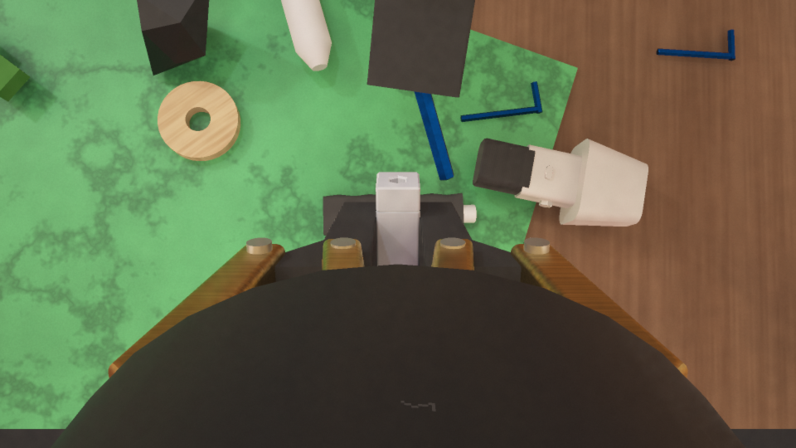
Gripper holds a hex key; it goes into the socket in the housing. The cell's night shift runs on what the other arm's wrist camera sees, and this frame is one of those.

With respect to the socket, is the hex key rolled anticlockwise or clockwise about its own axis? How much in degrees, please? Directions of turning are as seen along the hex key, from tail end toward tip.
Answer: Hard to tell from this view: probably between 24° clockwise and 4° anticlockwise. A closer look or another angle would help.
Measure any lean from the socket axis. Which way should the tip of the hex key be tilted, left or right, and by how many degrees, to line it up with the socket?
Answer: Left, 17 degrees
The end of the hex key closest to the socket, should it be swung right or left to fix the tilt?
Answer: It should be swung left.
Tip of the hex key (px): (447, 177)
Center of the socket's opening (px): (397, 179)
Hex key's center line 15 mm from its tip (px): (428, 112)
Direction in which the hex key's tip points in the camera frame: [0.29, 0.88, 0.38]
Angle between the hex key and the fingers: 24°
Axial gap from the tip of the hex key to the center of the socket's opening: 0.05 cm
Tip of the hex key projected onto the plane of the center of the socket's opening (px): (447, 180)
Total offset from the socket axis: 1.08 cm
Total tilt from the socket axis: 17°
